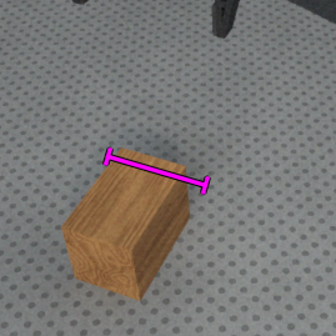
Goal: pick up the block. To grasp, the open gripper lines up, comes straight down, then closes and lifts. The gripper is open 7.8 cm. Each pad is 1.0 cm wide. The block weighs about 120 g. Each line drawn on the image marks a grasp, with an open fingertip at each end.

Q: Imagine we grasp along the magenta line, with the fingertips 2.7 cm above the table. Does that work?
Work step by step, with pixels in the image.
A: Open fingertips: (107, 156) and (205, 185)
Way in: clear.
Between the pads: nothing. They close 0.6 cm to the side of it.
Answer: No
